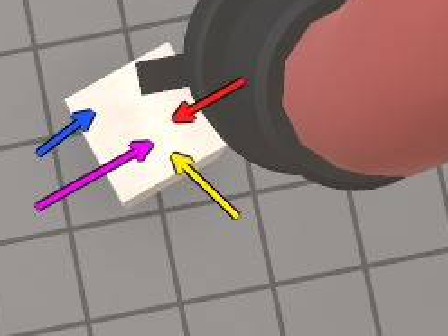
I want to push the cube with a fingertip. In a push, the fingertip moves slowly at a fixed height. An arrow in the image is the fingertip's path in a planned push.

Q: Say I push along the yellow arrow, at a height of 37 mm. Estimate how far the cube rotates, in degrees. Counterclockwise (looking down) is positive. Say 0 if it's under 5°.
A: 0
